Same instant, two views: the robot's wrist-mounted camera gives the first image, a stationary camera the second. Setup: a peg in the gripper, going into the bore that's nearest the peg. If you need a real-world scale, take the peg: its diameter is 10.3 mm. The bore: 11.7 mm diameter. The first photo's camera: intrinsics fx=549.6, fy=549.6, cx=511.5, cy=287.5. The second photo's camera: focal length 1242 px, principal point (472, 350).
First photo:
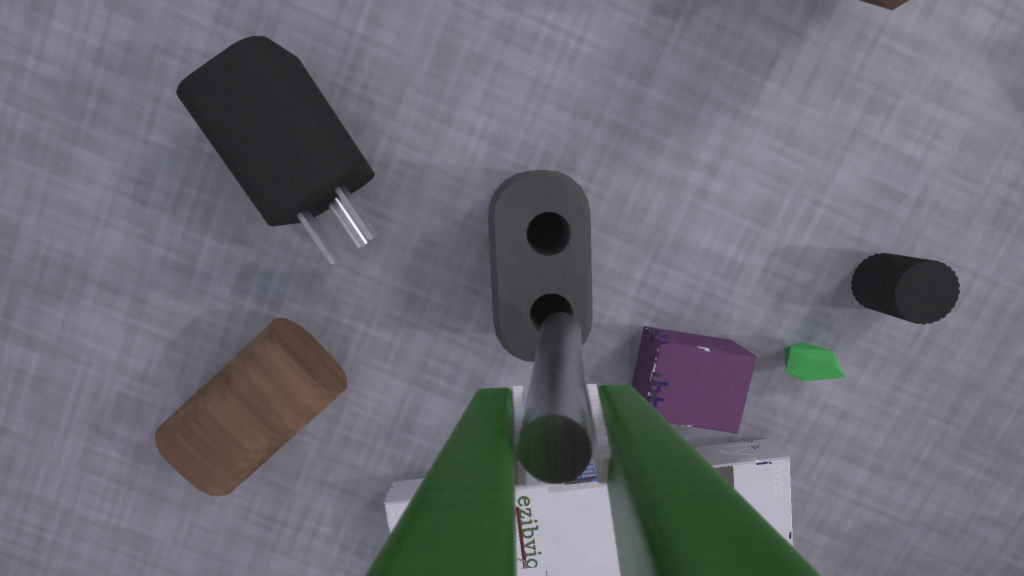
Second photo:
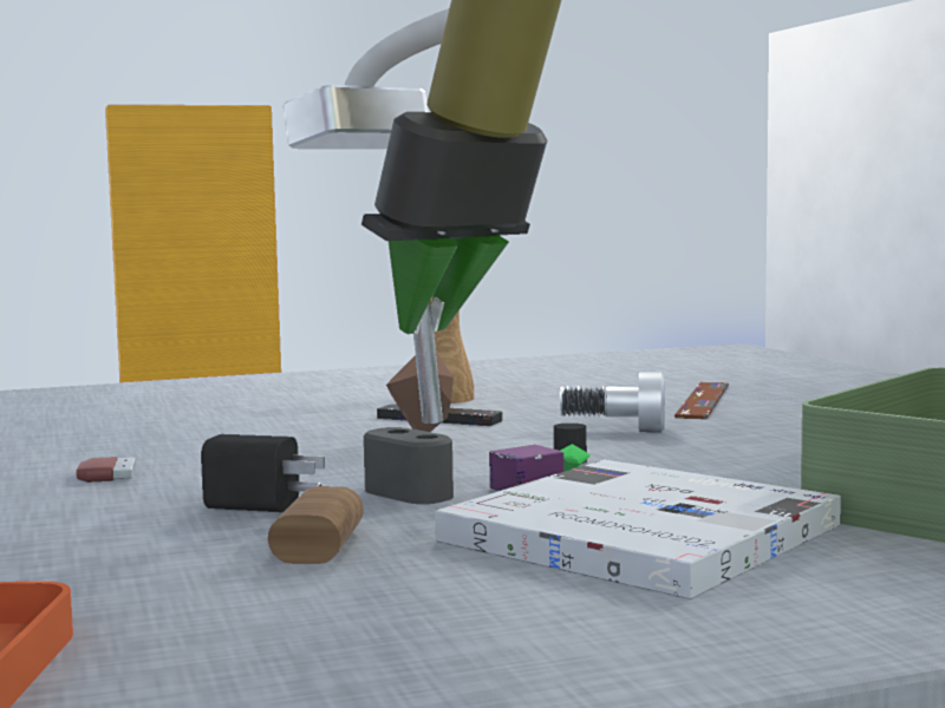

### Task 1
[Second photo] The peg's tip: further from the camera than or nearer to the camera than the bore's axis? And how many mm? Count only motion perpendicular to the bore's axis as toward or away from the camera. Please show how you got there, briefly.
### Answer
The second photo: leading end at (432, 421), bore at (426, 436)
The first photo: leading end at (560, 331), bore at (551, 314)
Let g be the gap along the axis, d the offset away from the second photo's camera, and s the offset to the right in the second photo
s ≈ 3.1 mm
In the second photo it looks 7.9 mm out along the axis: 0.98 g + 0.19 d = 7.9
In the first photo it looks 0.7 mm across the axis (right is positive): 0.87 d + 0.5 s = 0.7
Solving: g = 8.3 mm, d = -1.0 mm
Answer: Nearer, 1.0 mm

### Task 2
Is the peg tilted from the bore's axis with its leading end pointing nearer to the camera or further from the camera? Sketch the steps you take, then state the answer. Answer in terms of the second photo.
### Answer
If it were straight, the peg would be seen about 80° from end-on
It's seen about 76° from end-on
Its tail end leans 80 - 76 = 4° nearer to the camera, so its leading end points further from the camera
Answer: Further

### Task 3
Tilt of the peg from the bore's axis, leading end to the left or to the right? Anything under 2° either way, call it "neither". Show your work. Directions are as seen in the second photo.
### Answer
Leading end at (432, 421)
50 mm back along its center line: (422, 323)
If it were straight, that would be at (430, 322)
The difference has a component of 8.3 px to the left
At about 2.01 px/mm, that's 8.3 / 2.01 = 4.1 mm
Its tail end leans asin(4.1 / 50) = 5° that way, so its leading end points to the right
Answer: Right

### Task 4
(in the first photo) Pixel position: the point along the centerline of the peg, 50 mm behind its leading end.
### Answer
(556, 403)

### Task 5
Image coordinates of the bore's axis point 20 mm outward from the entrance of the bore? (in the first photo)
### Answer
(557, 332)

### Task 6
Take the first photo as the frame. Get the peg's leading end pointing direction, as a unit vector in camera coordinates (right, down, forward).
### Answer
[0.10, -0.16, 0.98]

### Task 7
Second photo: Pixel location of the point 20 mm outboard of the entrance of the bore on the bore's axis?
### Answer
(426, 397)

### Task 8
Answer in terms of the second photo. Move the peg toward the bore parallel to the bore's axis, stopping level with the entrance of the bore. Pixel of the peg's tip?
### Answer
(433, 437)

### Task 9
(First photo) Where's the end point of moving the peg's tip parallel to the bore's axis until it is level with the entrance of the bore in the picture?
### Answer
(557, 324)

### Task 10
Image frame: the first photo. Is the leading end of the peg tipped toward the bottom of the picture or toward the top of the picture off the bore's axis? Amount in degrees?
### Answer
0°
